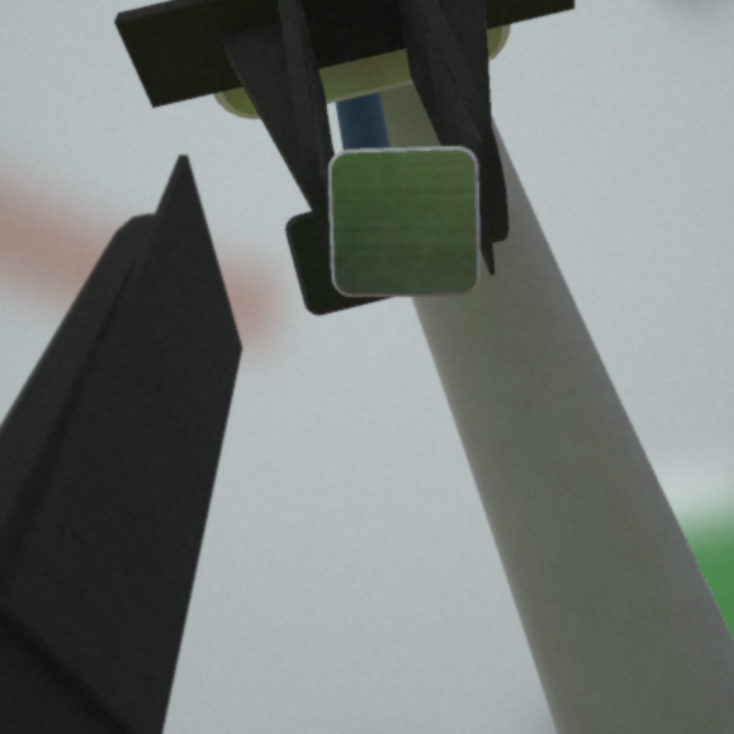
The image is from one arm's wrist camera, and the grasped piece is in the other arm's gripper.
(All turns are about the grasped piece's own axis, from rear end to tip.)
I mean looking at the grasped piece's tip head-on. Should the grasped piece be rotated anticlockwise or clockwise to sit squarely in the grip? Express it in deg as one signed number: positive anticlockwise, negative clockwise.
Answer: +11
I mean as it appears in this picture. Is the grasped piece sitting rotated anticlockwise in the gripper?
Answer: no
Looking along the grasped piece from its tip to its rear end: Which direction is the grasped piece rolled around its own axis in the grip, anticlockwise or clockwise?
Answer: clockwise
